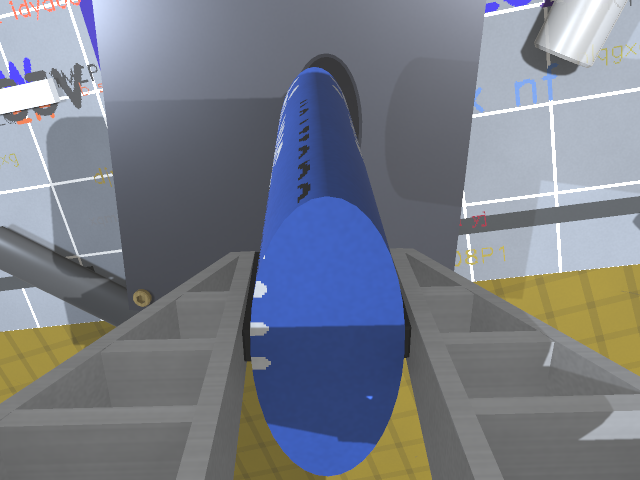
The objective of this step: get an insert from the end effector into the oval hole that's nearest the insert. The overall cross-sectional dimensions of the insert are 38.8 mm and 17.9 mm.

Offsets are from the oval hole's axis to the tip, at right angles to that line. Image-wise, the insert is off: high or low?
High
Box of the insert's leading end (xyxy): [277, 68, 353, 225]
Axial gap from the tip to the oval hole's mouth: 29.4 mm
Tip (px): (315, 151)
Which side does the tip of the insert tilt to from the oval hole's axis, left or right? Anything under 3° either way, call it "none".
Left
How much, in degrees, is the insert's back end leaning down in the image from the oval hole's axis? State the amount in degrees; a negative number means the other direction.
2
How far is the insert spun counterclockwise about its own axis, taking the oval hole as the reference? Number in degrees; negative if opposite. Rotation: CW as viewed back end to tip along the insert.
2
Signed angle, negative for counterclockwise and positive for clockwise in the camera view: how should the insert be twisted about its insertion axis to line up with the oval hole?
2°
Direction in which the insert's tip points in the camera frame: [-0.02, -0.43, 0.90]
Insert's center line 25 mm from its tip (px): (317, 188)
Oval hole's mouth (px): (324, 131)
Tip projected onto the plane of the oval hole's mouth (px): (332, 125)
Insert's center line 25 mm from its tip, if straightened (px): (295, 183)
